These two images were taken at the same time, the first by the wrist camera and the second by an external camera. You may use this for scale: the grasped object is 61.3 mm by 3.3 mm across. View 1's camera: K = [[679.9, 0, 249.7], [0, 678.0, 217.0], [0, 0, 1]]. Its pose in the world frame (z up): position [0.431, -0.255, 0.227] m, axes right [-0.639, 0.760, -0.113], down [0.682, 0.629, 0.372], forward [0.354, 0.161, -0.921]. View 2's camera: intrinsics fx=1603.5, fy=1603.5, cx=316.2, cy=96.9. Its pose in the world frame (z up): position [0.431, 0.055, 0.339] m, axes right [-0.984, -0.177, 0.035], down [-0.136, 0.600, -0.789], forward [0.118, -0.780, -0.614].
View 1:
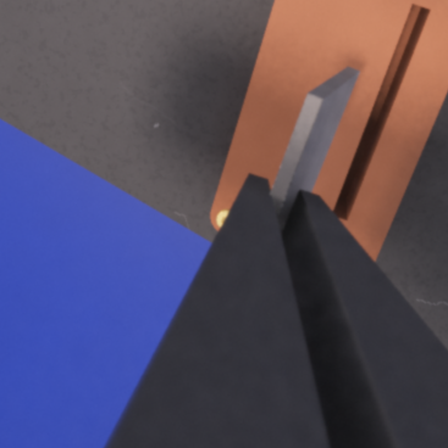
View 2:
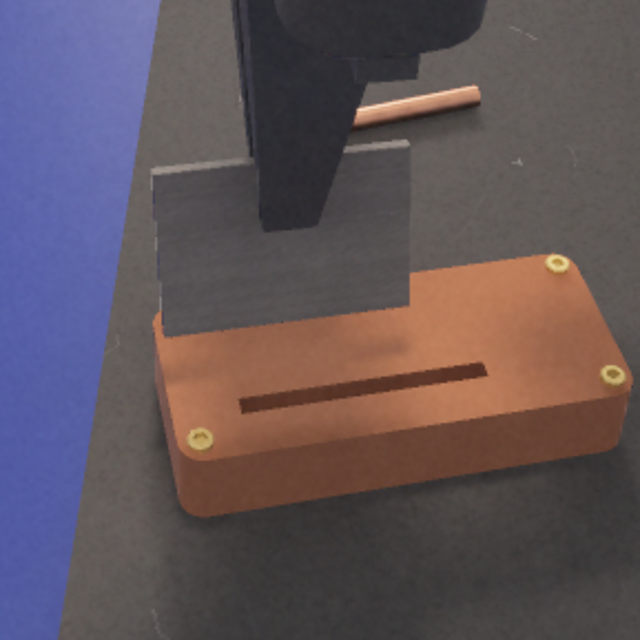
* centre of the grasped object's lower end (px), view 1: (311, 176)
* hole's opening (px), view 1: (377, 119)
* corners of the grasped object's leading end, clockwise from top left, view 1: (348, 66), (360, 71), (279, 273), (268, 268)
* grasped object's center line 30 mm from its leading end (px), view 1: (282, 210)
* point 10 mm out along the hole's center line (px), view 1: (380, 128)
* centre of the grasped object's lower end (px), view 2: (287, 318)
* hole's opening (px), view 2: (364, 387)
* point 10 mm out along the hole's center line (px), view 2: (366, 359)
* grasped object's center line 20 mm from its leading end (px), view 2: (284, 250)
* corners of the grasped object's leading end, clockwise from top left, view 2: (162, 330), (405, 299), (409, 306), (164, 338)
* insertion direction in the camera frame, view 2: [-0.04, 0.79, 0.61]
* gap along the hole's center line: 14.4 mm
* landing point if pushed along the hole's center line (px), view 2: (285, 358)
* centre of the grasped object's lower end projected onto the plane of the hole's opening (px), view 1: (312, 160)
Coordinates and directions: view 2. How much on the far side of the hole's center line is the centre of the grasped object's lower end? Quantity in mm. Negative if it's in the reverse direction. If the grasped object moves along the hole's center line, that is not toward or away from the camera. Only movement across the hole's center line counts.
7.9
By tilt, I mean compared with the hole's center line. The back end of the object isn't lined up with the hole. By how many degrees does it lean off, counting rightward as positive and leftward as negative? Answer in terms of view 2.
-3.5°
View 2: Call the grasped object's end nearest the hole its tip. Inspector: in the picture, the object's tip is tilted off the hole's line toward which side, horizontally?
Right
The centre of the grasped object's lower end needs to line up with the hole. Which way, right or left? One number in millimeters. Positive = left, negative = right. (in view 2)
-20.2
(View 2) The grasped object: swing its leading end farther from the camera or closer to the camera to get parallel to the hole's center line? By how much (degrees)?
farther, 10.7°
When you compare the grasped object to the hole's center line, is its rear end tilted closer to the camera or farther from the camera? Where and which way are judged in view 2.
farther
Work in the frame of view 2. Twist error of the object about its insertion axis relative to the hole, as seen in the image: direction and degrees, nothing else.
clockwise 1.7°
